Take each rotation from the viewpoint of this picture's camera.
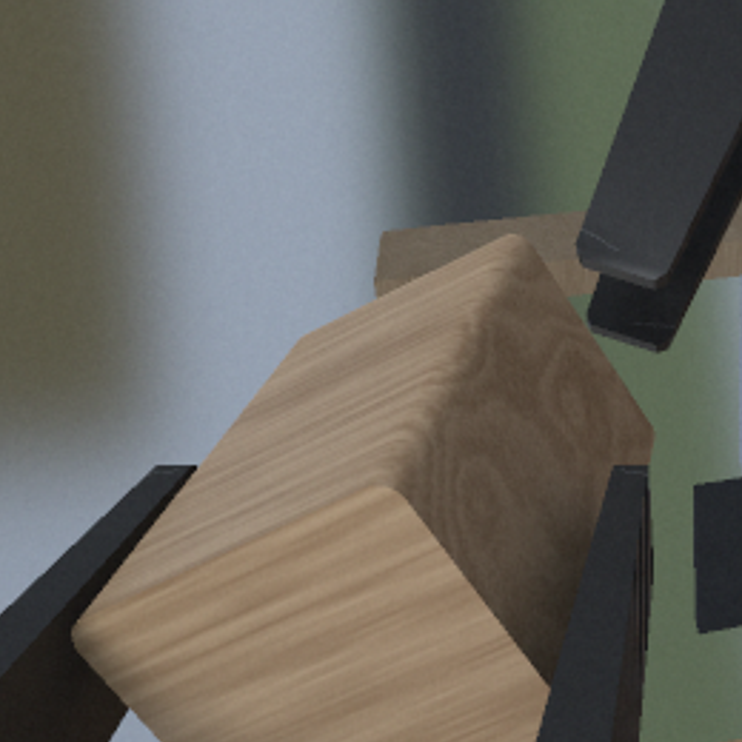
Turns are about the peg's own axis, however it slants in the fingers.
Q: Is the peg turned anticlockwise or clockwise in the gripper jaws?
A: anticlockwise
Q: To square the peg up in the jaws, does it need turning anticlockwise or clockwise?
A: clockwise
